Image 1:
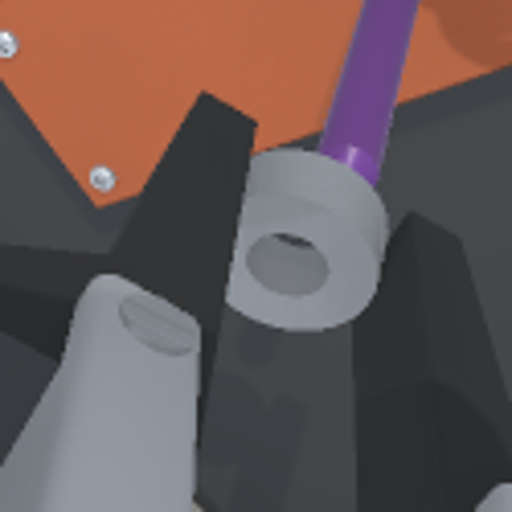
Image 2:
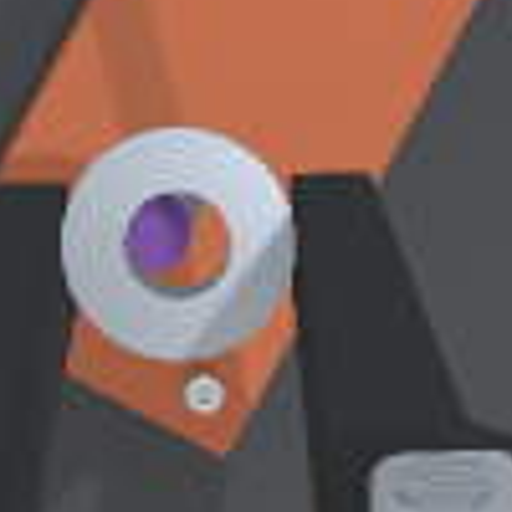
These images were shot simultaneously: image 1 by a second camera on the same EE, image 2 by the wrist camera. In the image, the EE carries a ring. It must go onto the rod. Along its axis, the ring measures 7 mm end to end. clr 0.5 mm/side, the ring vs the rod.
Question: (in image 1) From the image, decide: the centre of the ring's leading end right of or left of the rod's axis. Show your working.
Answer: Leading end at [301, 217], rod at [342, 181]
Gap along the axis ≈ 7.3 mm
Pushed straight on, it lands at [316, 169]
Its miss has a component of 28.9 px left
Scale that way ≈ 10.28 px/mm
Offset = 28.9 / 10.28 = 2.8 mm
So: Left
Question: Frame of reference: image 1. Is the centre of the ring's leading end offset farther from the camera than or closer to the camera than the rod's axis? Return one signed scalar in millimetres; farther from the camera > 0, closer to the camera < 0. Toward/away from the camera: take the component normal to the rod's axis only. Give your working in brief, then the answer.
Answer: Leading end at [301, 217], rod at [342, 181]
Gap along the axis ≈ 7.3 mm
Pushed straight on, it lands at [316, 169]
Its miss has a component of 4.5 px closer to the camera
Scale that way ≈ 7.89 px/mm
Offset = 4.5 / 7.89 = 0.6 mm
So: -0.6
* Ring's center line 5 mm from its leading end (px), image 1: [290, 253]
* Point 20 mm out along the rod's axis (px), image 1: [303, 326]
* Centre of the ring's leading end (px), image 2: [181, 236]
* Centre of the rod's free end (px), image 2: [149, 233]
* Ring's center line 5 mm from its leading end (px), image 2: [178, 242]
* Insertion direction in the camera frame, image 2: [-0.04, 0.00, 1.00]
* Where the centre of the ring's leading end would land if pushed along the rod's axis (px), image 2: [185, 228]
